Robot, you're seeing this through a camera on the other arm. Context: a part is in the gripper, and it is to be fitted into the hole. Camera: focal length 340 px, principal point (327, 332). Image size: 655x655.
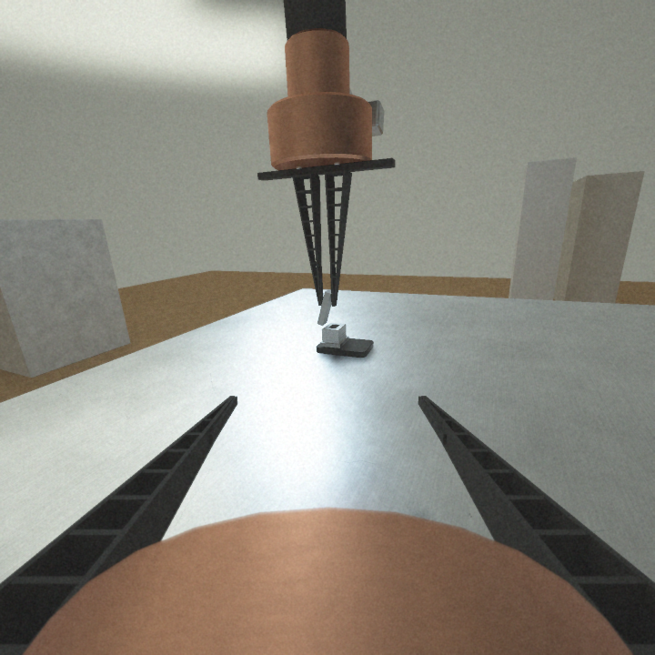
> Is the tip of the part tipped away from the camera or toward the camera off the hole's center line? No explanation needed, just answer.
Away
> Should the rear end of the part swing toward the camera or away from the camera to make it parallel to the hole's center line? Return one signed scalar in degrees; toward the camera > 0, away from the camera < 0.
-8.0
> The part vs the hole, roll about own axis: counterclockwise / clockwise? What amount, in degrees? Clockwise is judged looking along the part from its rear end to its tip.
Hard to tell from this view: somewhere between 15.0° clockwise and 26.0° counterclockwise. I'd look again from closer, or from another side.
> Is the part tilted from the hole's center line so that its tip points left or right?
Left
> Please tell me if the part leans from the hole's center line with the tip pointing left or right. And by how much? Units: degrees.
Left, 15.6°
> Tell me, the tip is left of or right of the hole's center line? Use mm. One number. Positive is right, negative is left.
-11.9
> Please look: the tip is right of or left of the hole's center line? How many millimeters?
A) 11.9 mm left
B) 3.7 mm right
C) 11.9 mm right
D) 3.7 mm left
A
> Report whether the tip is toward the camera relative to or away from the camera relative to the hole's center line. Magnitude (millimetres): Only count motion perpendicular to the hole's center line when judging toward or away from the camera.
Can't tell exactly from this view: somewhere between 5.0 mm toward and 10.0 mm away. I'd look again from closer, or from another side.
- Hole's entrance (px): (334, 326)
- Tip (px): (321, 323)
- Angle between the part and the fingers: 17.5°
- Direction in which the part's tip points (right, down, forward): [-0.23, 0.88, 0.42]
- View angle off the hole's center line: 73.2°
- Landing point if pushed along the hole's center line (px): (322, 325)
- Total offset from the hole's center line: 12.8 mm
